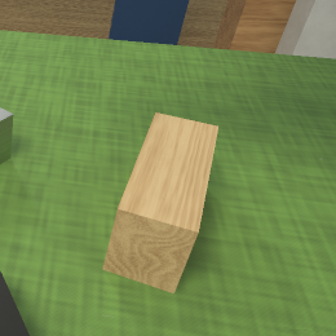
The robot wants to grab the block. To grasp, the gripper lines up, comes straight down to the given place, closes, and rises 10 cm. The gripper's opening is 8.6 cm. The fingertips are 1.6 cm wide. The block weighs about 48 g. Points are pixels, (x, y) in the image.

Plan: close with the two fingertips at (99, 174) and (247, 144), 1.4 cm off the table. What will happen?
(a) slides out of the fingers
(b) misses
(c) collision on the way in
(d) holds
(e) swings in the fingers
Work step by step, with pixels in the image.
Way in: clear.
The fingers overlap it by 2.0 cm from their tips.
They meet a corner or a slope.
That's too steep for friction to hold.
Answer: a
